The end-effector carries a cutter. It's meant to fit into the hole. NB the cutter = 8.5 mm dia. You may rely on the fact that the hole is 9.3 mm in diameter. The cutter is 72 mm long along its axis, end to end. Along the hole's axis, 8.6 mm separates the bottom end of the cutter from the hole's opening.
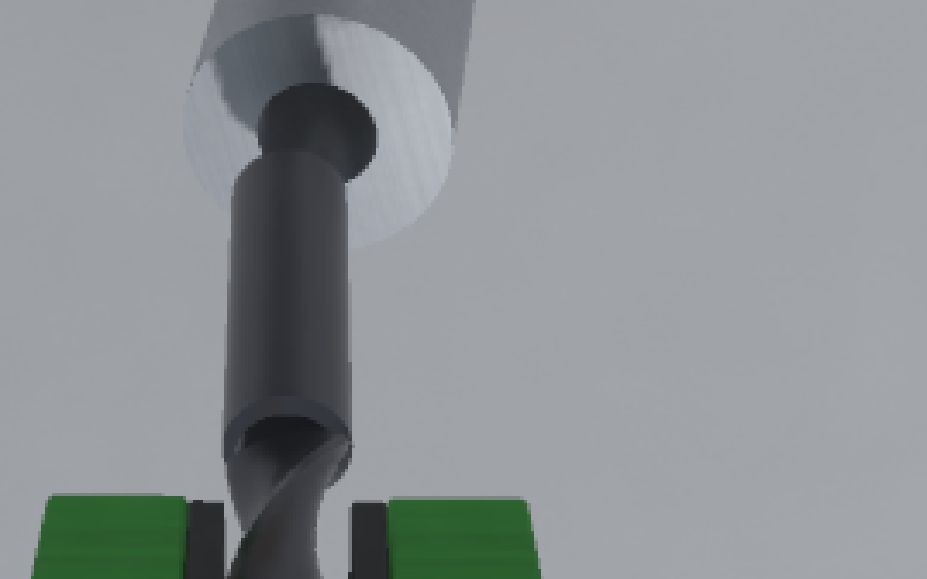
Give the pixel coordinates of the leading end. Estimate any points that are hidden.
(289, 192)

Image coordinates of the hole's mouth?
(317, 135)

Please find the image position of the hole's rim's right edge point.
(376, 149)

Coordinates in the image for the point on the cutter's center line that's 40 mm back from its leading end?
(286, 530)

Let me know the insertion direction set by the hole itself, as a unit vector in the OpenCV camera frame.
[0.12, -0.58, 0.81]

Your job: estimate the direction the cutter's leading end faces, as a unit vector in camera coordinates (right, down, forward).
[0.00, -0.58, 0.81]

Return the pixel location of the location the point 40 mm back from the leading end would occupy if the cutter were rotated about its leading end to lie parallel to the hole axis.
(212, 526)

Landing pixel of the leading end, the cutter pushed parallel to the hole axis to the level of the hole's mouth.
(303, 133)

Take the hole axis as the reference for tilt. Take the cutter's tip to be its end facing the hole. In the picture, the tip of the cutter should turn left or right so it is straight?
right

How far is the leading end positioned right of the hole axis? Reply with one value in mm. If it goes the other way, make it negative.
-1.1
